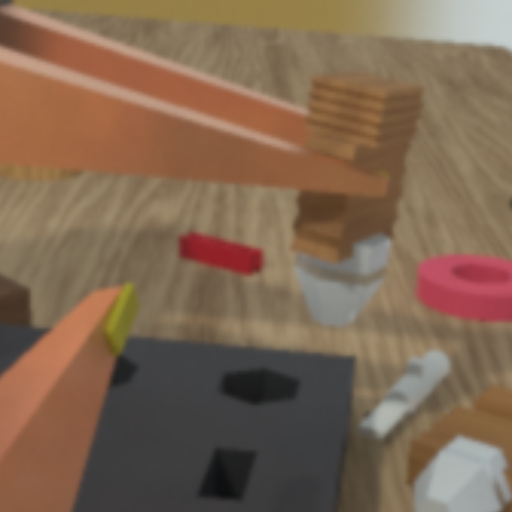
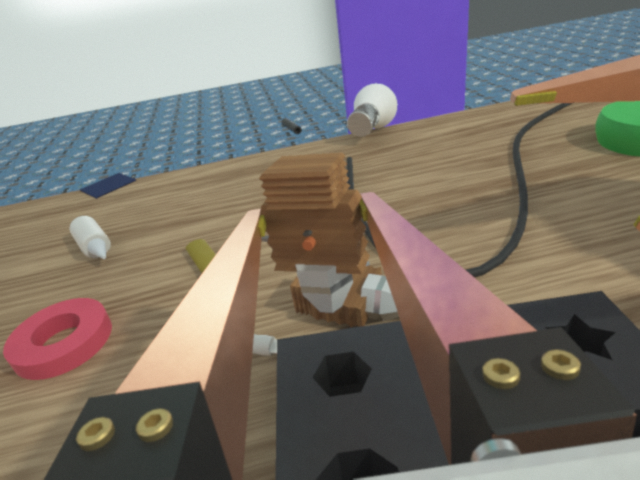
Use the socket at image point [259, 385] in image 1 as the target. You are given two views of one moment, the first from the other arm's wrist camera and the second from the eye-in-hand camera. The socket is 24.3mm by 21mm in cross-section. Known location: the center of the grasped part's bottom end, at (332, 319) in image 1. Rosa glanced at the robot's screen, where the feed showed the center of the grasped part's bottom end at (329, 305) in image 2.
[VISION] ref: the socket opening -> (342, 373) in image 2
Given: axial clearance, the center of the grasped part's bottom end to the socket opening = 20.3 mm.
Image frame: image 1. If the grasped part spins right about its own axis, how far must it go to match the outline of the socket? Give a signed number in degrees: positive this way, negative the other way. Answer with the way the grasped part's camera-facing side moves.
22

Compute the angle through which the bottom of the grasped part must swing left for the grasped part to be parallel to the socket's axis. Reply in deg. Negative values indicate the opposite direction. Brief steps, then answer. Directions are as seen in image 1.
Bottom at (332, 319)
50 mm back along its center line: (362, 128)
If it were straight, that would be at (345, 127)
The difference has a component of 17.6 px right
At about 4.09 px/mm, that's 17.6 / 4.09 = 4.3 mm
Its top leans asin(4.3 / 50) = 5° that way, so its bottom points left
Answer: -5

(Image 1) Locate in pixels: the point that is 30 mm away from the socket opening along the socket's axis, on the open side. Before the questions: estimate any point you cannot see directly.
(264, 278)

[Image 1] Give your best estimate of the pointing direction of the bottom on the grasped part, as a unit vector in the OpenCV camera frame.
[-0.17, 0.93, 0.33]

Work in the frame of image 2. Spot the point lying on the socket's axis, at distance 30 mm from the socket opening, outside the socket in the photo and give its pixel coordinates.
(333, 317)

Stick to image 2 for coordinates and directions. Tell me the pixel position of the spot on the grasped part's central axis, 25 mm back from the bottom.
(319, 253)

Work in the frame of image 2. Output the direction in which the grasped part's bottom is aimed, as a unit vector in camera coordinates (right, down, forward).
[0.16, 0.87, 0.46]

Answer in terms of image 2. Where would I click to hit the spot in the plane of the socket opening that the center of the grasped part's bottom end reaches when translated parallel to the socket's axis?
(335, 340)

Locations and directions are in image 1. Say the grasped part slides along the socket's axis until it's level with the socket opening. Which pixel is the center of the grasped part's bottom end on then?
(327, 390)

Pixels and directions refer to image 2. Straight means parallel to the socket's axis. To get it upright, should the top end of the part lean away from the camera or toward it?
toward

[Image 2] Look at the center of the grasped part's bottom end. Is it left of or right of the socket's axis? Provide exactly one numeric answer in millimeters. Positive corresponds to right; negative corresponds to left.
-0.8

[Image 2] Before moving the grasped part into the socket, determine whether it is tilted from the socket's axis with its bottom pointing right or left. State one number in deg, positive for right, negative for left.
2

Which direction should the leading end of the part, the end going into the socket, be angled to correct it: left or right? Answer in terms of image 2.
left
